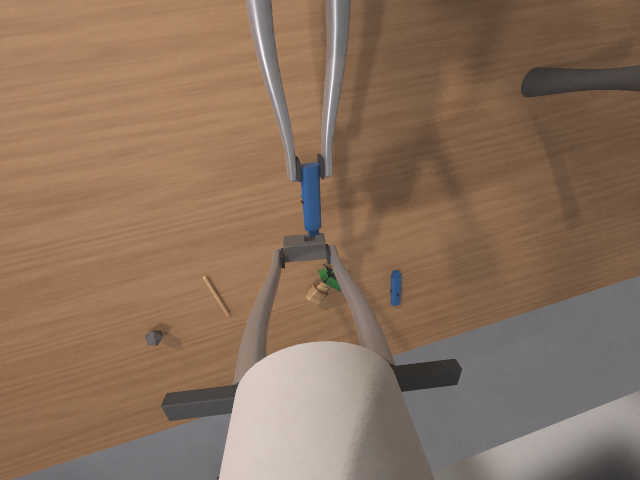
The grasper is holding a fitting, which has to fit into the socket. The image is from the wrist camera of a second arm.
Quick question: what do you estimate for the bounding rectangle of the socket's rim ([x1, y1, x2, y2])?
[304, 235, 316, 241]
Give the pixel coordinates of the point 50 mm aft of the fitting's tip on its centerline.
(309, 175)
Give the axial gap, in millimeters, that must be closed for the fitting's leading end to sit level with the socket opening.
0.2 mm
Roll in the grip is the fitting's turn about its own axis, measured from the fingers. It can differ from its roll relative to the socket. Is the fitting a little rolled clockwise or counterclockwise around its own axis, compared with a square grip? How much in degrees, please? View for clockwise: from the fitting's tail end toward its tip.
Unclear from this view: somewhere between 4° clockwise and 36° counterclockwise. I'd look again from closer, or from another side.
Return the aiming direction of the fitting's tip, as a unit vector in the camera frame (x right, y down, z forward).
[0.03, 0.82, 0.57]
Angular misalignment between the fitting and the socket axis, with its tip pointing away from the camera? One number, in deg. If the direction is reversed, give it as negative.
-1
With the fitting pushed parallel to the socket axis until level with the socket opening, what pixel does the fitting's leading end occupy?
(313, 234)
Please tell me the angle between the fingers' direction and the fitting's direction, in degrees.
1°
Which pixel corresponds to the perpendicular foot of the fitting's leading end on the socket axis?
(310, 238)
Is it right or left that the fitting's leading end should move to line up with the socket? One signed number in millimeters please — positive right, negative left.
-2.7
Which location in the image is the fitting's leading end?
(313, 233)
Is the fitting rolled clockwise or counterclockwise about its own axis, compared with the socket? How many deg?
Unclear from this view: somewhere between 10° clockwise and 30° counterclockwise. I'd look again from closer, or from another side.
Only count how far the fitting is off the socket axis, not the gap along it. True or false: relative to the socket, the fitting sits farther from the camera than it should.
True
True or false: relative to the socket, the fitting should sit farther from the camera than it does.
False
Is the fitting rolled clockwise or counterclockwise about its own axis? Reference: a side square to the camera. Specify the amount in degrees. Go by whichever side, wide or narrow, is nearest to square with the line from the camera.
Unclear from this view: probably between 7° clockwise and 33° counterclockwise. I'd look again from closer, or from another side.
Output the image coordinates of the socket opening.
(310, 238)
